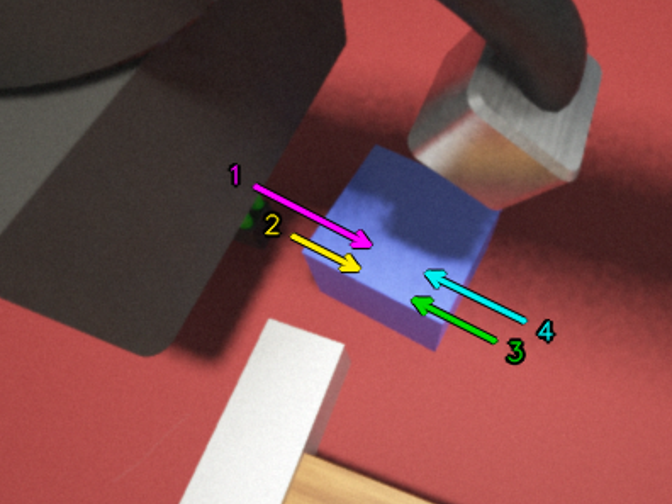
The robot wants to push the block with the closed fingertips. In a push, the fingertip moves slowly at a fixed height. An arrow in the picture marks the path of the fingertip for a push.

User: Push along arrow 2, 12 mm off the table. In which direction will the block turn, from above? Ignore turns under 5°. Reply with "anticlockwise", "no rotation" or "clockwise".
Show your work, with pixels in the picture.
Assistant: The push goes from [293, 236] to [357, 268].
In the picture, it goes mostly right.
The center of mass is at [405, 249]. Projected to the push's height, it's at [405, 257].
The push's line passes below the center of mass.
Pushing right, below the center of mass, turns it counterclockwise.
Answer: anticlockwise
